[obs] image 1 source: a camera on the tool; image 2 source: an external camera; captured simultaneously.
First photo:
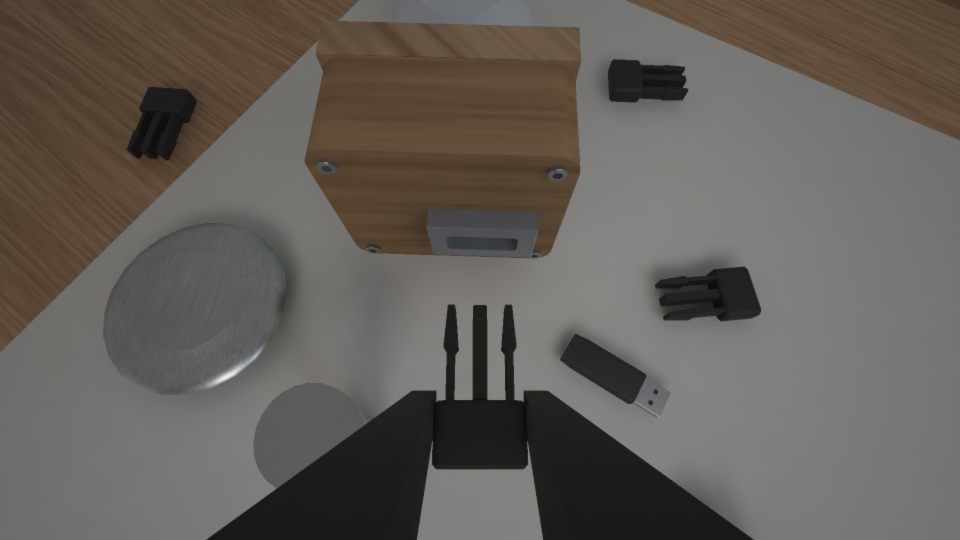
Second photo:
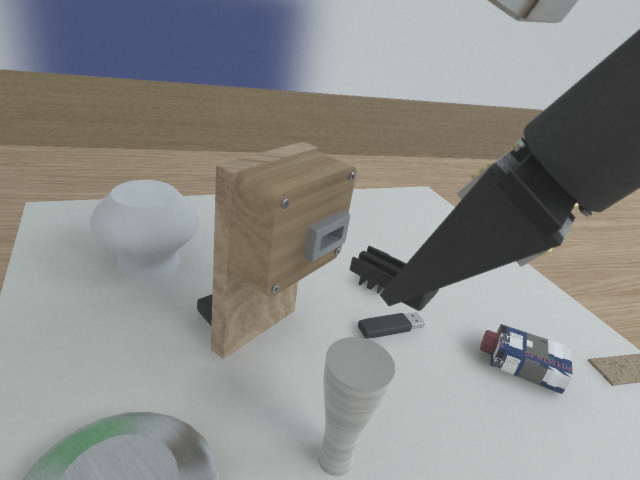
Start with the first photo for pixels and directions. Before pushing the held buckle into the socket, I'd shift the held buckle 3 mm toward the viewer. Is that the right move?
Not yet. Tilt the held buckle's back end 2° to the left, pivoting on its tip. Then make that move, and guide it straight in.
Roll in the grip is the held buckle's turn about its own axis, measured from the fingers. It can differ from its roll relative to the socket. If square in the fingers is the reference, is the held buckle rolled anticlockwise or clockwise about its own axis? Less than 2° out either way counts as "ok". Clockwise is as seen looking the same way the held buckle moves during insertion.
ok
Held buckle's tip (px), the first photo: (480, 308)
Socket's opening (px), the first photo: (482, 243)
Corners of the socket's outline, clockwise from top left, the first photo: (445, 236), (518, 238), (516, 251), (447, 248)
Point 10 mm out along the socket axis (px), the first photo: (480, 276)
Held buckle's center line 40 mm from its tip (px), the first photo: (480, 462)
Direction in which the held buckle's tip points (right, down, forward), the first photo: [0.00, -0.94, 0.35]
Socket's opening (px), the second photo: (332, 238)
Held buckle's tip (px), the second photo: (359, 257)
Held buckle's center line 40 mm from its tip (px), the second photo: (429, 292)
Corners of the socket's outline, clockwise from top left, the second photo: (321, 237), (344, 225), (341, 238), (319, 251)
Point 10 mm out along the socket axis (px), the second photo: (347, 245)
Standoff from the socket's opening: 19 mm
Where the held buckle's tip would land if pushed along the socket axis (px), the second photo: (331, 242)
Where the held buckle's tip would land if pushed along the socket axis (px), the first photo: (482, 248)
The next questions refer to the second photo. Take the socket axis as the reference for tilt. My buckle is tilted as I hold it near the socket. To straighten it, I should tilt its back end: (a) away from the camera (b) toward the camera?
b
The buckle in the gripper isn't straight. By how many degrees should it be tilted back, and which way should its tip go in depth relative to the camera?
2°, tip away from the camera
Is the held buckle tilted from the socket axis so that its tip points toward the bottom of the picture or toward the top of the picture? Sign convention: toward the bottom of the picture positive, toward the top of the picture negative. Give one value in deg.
1
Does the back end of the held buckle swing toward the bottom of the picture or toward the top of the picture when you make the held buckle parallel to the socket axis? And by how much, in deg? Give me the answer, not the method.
Down, 1°
